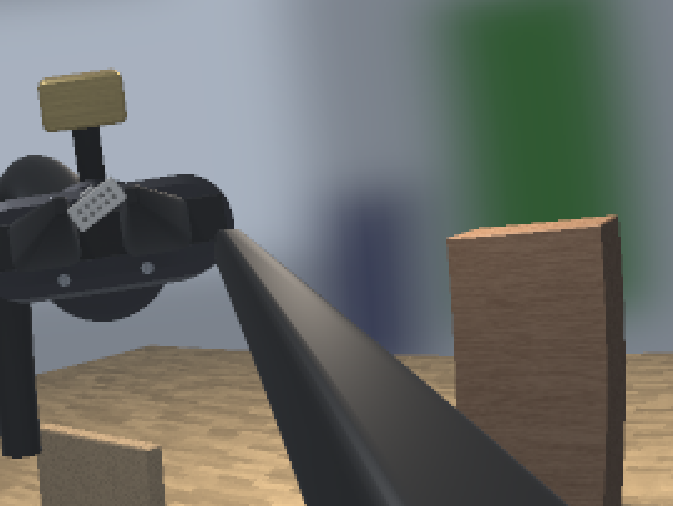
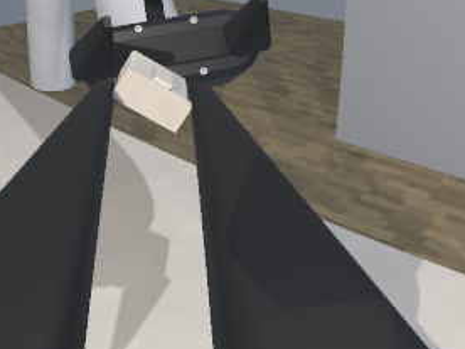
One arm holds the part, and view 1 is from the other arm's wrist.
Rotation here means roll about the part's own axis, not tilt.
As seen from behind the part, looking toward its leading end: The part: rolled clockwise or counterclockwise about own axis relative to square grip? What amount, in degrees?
29 degrees clockwise
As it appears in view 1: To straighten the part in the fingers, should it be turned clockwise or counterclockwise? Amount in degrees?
29 degrees clockwise
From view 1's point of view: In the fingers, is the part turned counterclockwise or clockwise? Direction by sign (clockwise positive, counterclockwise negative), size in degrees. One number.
-29
